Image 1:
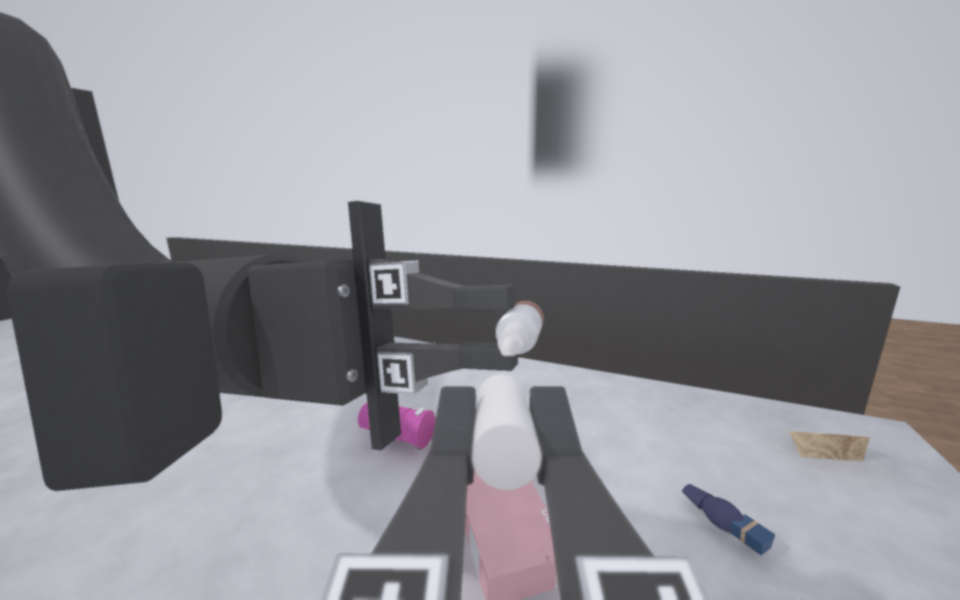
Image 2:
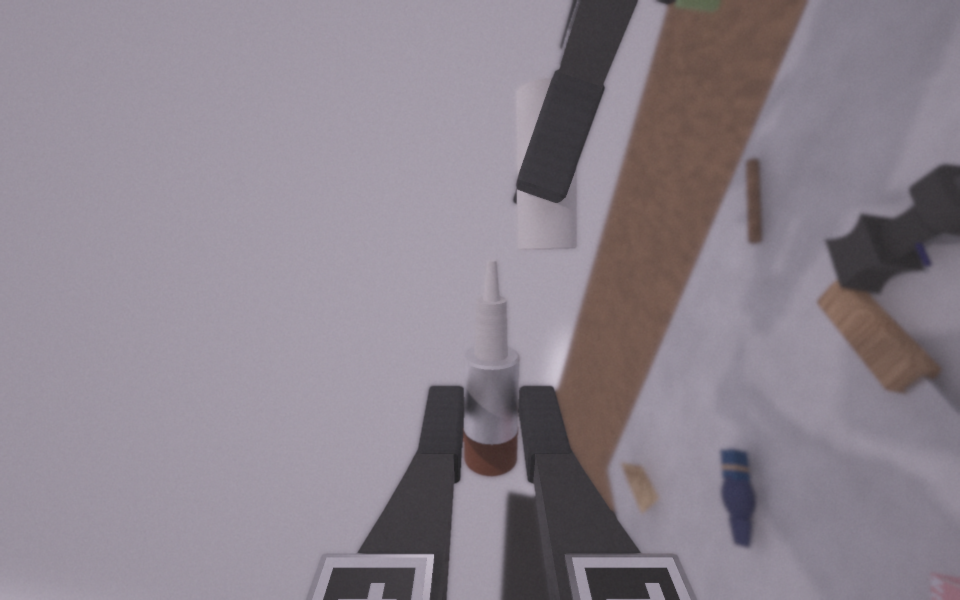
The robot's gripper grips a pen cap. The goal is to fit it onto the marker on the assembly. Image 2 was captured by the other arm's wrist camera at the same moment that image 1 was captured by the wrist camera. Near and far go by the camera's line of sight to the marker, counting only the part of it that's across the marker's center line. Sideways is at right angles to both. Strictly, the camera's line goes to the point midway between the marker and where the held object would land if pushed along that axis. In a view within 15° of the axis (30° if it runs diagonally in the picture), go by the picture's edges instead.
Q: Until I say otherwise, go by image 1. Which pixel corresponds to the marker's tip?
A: (505, 351)
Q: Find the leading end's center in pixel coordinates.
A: (501, 397)
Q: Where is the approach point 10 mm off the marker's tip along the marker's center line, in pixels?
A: (499, 360)
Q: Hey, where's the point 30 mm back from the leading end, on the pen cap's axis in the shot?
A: (505, 447)
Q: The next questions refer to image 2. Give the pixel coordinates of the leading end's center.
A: (547, 249)
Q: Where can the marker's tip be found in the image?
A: (491, 260)
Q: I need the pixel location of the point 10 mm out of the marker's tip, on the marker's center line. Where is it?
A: (492, 216)
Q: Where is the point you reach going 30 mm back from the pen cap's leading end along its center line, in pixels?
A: (546, 111)
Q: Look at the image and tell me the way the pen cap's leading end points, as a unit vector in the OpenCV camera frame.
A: [0.02, 0.99, 0.11]
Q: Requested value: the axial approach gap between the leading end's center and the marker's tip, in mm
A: 3 mm
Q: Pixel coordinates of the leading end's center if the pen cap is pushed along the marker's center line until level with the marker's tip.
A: (546, 261)
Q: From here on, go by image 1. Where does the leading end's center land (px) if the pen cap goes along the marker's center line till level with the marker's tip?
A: (502, 393)
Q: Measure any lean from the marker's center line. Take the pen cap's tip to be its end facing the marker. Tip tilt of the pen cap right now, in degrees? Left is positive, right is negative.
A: +9°
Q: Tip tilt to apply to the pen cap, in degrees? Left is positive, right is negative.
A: -9°
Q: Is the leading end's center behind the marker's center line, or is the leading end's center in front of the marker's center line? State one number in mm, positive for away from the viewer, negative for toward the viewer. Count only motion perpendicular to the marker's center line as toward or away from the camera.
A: 12
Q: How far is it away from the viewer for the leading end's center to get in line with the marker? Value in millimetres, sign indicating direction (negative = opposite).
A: -12
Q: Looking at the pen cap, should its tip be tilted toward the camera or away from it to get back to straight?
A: toward
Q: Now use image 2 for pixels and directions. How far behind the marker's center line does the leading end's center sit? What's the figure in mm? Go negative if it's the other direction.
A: 0
